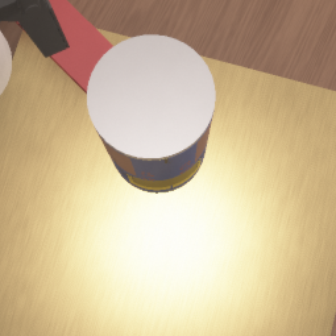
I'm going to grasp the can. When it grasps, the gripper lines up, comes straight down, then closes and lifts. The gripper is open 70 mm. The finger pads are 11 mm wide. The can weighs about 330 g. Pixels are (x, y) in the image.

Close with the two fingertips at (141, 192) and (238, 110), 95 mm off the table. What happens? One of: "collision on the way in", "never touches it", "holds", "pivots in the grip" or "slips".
slips
